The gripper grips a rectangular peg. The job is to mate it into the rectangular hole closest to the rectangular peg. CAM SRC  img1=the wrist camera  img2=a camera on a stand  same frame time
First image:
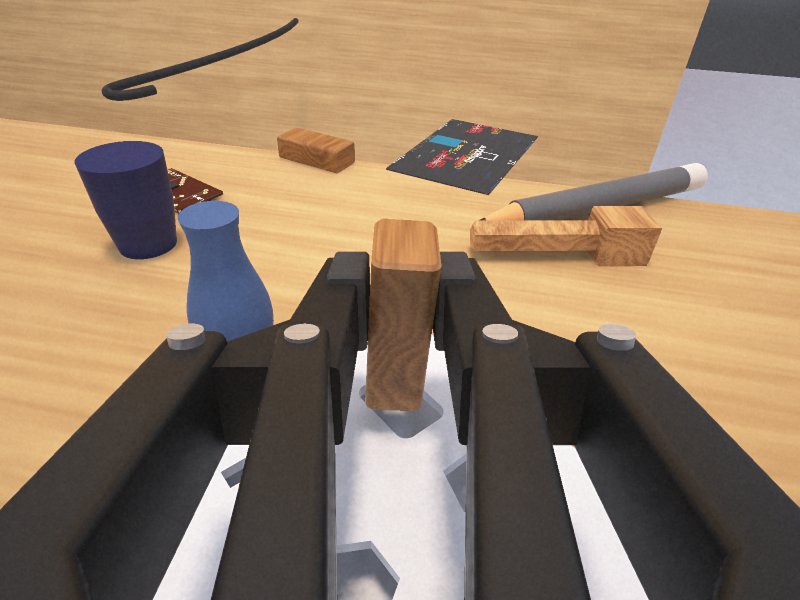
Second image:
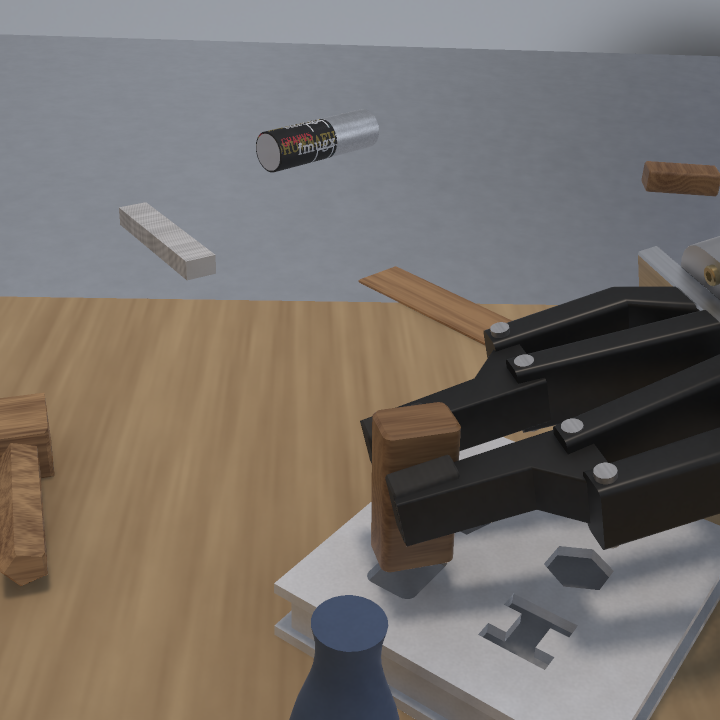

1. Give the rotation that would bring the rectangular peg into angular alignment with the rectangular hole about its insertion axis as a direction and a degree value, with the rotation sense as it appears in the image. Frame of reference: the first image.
anticlockwise 39 deg

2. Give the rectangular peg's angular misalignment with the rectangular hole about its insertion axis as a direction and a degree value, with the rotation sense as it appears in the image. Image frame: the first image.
clockwise 39 deg

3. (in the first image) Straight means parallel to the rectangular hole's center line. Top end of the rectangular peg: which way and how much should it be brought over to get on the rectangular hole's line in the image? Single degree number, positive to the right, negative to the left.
-2°

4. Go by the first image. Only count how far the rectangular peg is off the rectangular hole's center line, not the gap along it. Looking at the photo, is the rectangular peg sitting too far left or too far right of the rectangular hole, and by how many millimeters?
Too far left, 2 mm

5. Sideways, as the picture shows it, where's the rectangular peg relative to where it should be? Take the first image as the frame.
Too far left

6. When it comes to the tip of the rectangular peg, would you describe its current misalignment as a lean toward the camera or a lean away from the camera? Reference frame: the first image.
Toward

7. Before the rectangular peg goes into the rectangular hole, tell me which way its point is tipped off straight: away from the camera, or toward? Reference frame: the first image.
Toward

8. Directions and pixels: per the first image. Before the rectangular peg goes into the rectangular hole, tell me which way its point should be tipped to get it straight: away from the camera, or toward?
Away
